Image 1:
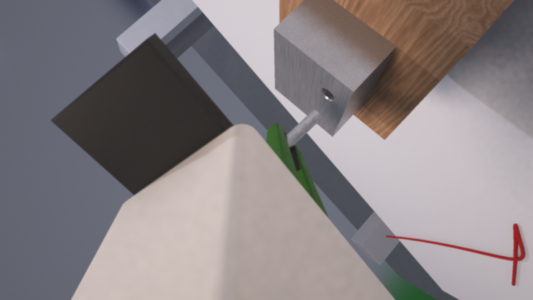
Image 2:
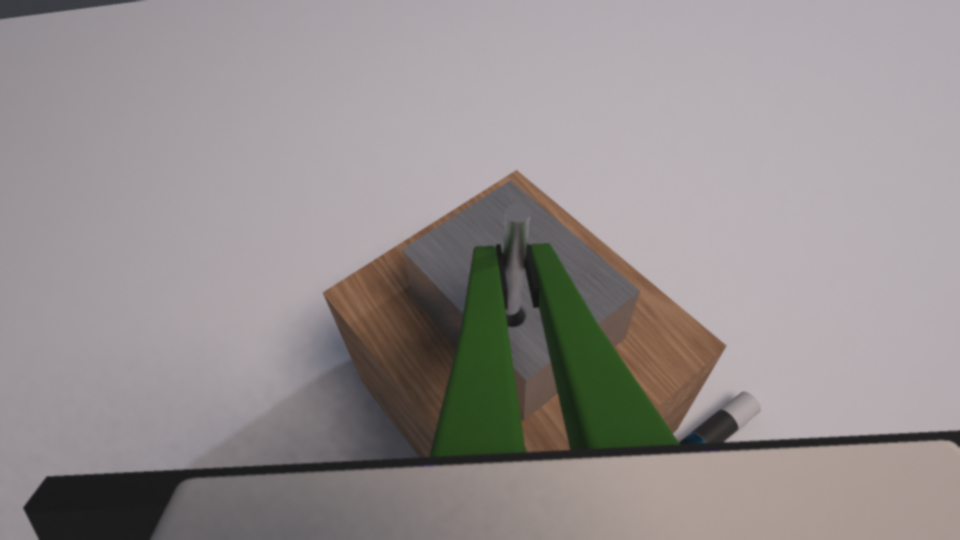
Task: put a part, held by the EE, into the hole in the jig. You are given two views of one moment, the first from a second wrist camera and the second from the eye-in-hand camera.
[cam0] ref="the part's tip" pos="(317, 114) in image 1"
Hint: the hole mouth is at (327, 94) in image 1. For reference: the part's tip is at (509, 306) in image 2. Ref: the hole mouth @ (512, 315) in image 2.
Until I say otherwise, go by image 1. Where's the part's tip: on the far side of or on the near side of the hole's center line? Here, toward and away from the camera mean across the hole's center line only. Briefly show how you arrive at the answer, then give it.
Image 1: tip at (317, 114), hole at (327, 94)
Image 2: tip at (509, 306), hole at (512, 315)
Let g be the gap along the axis, d the offset away from image 1's camera, and s the offset to the right in image 1
s ≈ 2.7 mm
In image 1 it looks 9.2 mm out along the axis: 0.92 g + 0.4 d = 9.2
In image 2 it looks 2.4 mm out along the axis: 0.51 g + 0.74 d - 0.43 s = 2.4
Solving: g = 11.3 mm, d = -3.0 mm
Answer: near side
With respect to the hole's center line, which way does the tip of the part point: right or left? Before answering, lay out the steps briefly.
Tip at (317, 114)
10 mm back along its center line: (301, 129)
If it were straight, that would be at (302, 129)
The difference has a component of 1.0 px left
At about 2.28 px/mm, that's 1.0 / 2.28 = 0.4 mm
Its back end leans asin(0.4 / 10) = 2° that way, so its tip points right
Answer: right
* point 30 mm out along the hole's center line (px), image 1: (283, 140)
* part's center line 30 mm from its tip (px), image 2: (515, 236)
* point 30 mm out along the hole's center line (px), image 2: (512, 252)
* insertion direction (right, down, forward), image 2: [0.04, 0.57, 0.82]
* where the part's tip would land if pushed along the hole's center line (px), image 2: (509, 327)
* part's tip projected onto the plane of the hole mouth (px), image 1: (334, 96)
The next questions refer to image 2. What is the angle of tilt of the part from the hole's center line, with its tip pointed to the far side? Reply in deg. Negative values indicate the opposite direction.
0
